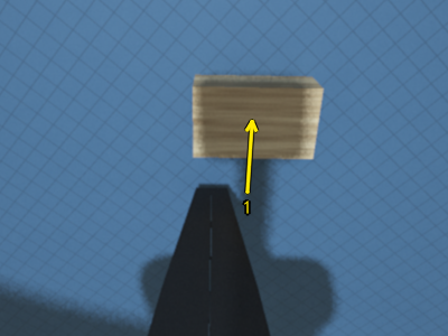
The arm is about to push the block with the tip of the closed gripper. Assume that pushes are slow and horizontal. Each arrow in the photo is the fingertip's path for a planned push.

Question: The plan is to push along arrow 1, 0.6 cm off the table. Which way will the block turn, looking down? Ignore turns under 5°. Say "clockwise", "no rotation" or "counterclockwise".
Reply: no rotation
